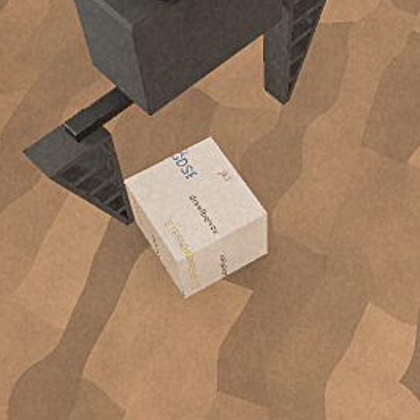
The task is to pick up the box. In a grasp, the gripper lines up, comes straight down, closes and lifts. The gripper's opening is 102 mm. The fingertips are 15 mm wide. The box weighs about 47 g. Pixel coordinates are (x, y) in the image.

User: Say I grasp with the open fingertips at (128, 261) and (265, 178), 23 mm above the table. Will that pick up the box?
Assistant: Yes
